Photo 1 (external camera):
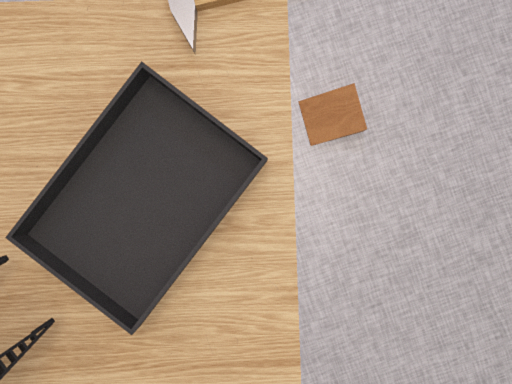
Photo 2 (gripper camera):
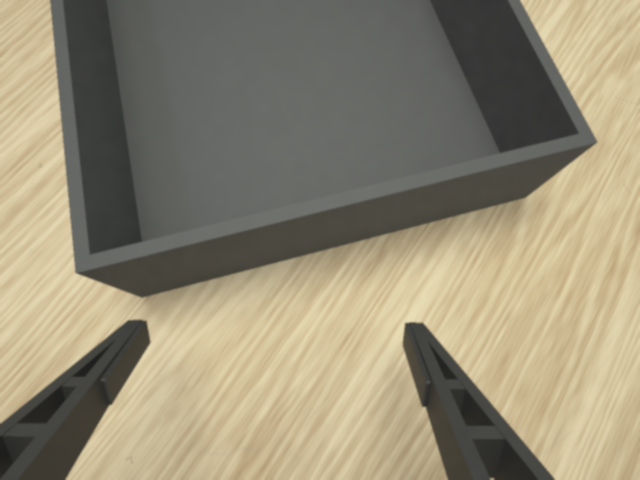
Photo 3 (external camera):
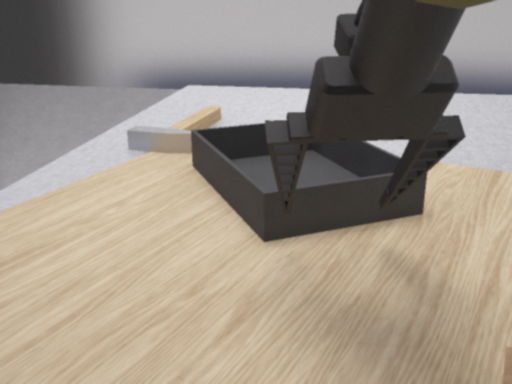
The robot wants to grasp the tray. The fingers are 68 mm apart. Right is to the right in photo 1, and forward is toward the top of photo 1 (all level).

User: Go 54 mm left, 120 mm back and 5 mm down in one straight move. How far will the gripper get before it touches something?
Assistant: All the way
